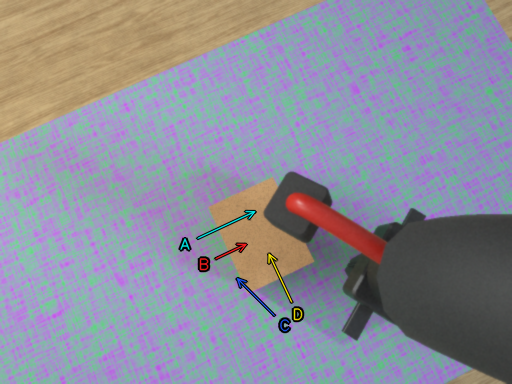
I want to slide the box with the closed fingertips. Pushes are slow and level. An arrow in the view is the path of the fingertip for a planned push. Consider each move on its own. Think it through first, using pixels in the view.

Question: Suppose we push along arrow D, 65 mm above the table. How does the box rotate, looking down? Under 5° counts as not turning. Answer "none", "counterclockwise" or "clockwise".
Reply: Center of mass: [260, 235]
Path: [291, 302] to [269, 254]
Looking along the push, its line passes 1 mm left of the center of mass.
That leaves almost no lever to turn it.
Answer: none

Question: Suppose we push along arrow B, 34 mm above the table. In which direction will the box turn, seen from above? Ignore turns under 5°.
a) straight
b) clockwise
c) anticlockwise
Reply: Center of mass: [260, 235]
Path: [215, 258] to [245, 244]
Looking along the push, its line passes 2 mm right of the center of mass.
That leaves almost no lever to turn it.
Answer: a
